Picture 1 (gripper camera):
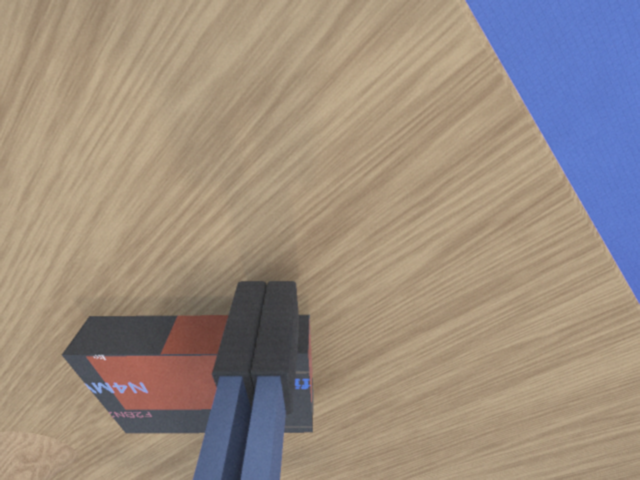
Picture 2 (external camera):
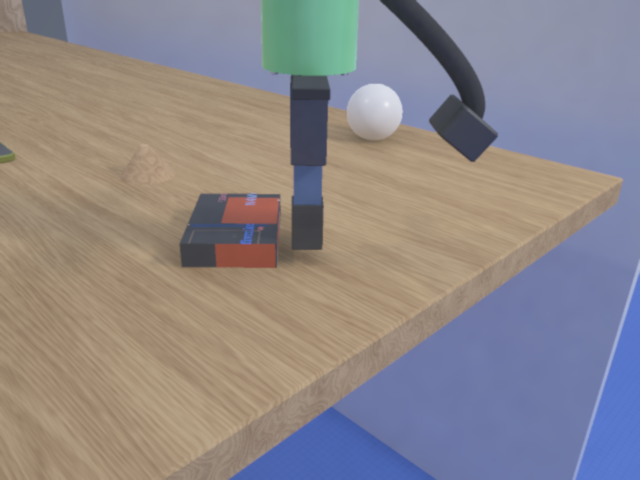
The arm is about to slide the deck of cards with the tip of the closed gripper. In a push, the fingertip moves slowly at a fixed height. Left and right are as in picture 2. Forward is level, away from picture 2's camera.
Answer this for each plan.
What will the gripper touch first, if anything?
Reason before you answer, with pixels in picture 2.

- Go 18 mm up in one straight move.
Path of the gripper's tip: [306, 243] to [307, 221]
Height above the table: 13 mm to 30 mm
Nothing is in the way.
Answer: Nothing
